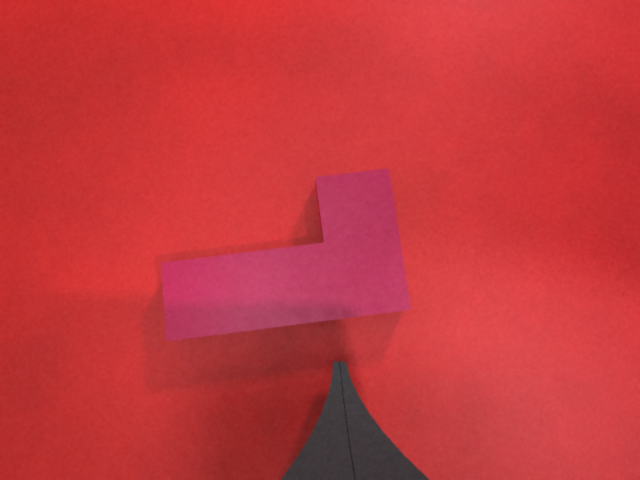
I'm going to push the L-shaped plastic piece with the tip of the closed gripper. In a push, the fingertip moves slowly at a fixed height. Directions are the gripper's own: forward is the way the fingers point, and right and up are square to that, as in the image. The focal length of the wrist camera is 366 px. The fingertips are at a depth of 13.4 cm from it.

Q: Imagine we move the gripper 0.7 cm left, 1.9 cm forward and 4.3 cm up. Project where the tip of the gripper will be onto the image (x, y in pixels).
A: (319, 241)

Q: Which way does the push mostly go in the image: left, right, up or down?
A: up

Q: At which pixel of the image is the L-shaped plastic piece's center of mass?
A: (302, 268)

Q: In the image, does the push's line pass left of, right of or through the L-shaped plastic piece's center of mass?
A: Right of it

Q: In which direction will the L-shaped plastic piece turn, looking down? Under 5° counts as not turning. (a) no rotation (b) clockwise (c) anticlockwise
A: c

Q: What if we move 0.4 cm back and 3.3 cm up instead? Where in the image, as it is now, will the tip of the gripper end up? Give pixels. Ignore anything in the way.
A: (341, 288)

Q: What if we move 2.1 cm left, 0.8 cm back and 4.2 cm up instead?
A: (274, 266)
